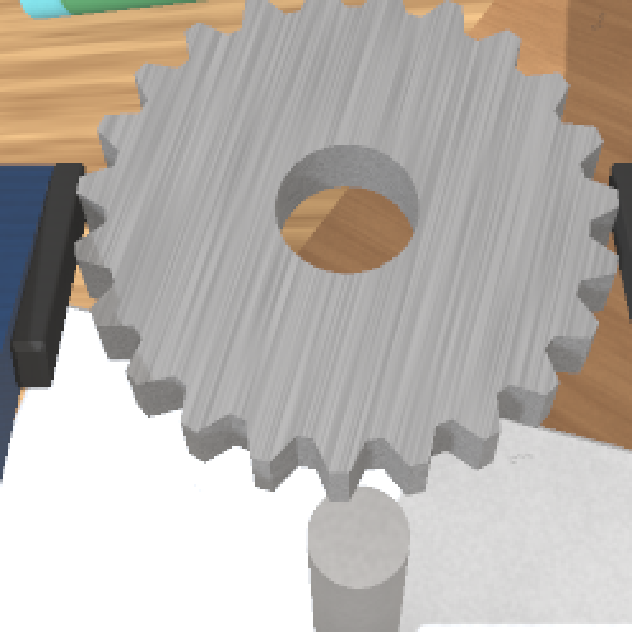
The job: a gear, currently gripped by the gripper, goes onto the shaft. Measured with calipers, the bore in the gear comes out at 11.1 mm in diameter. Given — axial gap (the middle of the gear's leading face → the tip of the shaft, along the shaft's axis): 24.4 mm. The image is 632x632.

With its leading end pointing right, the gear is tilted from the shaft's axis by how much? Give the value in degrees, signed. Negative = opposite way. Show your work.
Leading end at (347, 247)
10 mm back along its center line: (347, 190)
If it were straight, that would be at (347, 190)
The difference has a component of 0.0 px left
At about 13.32 px/mm, that's 0.0 / 13.32 = 0.0 mm
Its back end leans asin(0.0 / 10) = 0° that way
=> 0
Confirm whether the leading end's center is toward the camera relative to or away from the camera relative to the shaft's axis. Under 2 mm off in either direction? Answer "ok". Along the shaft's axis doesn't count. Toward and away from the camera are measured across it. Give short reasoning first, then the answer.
Leading end at (347, 247), shaft at (358, 535)
Gap along the axis ≈ 24.4 mm
Pushed straight on, it lands at (347, 358)
Its miss has a component of 176.7 px away from the camera
Scale that way ≈ 10.56 px/mm
Offset = 176.7 / 10.56 = 16.7 mm
=> away
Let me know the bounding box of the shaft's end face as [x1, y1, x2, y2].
[306, 485, 409, 587]
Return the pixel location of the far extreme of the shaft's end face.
(358, 485)
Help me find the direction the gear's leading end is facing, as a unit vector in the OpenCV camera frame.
[0.00, 0.49, 0.87]
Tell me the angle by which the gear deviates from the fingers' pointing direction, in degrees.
65
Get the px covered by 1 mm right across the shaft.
11.3
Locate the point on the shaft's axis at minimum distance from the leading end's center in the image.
(360, 448)
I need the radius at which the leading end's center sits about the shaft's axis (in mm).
16.8
